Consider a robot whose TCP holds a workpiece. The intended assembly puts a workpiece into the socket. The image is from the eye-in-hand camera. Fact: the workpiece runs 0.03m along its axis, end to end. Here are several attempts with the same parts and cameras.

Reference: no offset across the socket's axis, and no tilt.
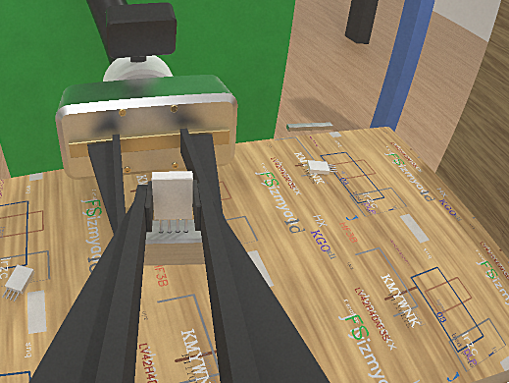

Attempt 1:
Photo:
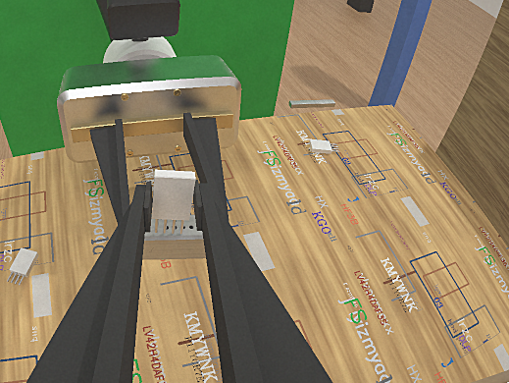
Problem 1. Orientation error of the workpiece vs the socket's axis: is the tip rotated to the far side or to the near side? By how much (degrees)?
8° to the near side
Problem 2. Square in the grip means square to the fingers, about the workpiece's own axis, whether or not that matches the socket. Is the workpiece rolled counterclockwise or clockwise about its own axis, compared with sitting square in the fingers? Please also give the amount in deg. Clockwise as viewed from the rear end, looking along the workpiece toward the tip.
0°
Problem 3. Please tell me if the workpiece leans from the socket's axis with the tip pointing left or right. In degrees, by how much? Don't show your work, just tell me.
6° left
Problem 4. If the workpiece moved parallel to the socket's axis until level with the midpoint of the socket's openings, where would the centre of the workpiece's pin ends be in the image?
(168, 233)

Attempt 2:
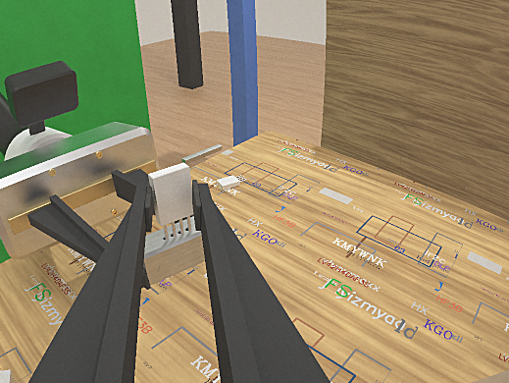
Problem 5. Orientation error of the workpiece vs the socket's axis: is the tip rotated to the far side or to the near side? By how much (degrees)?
2° to the near side
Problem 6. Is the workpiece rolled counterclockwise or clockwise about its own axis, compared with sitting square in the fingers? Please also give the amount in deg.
24° counterclockwise
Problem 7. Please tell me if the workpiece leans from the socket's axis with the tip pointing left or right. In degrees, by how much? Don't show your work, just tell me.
1° right
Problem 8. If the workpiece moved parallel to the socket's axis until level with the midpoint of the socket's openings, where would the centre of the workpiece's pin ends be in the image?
(179, 236)

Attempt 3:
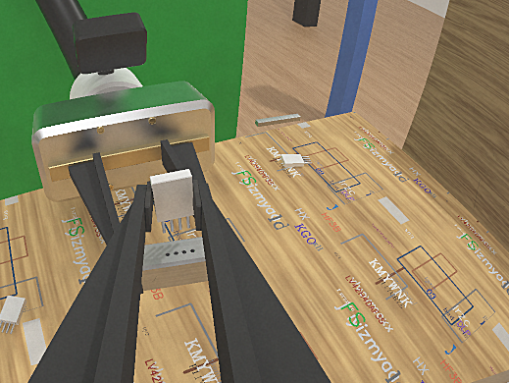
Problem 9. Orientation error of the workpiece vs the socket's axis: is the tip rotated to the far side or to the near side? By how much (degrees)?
2° to the far side
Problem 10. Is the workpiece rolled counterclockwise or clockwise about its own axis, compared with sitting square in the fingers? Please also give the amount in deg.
11° counterclockwise
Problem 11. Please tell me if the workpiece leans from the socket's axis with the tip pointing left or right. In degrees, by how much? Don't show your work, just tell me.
3° right
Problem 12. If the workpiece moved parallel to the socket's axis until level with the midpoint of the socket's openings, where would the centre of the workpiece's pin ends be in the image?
(176, 237)

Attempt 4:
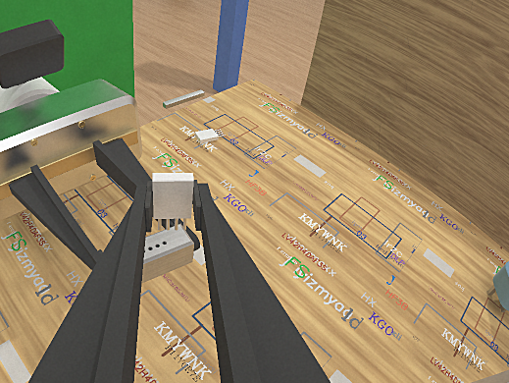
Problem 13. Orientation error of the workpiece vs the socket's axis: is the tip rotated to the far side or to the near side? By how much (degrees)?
0°
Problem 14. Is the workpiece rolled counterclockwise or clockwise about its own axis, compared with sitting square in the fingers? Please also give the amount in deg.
0°
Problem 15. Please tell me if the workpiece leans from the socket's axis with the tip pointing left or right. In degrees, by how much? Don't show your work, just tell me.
0°
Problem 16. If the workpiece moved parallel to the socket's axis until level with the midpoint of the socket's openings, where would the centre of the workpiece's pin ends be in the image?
(171, 247)
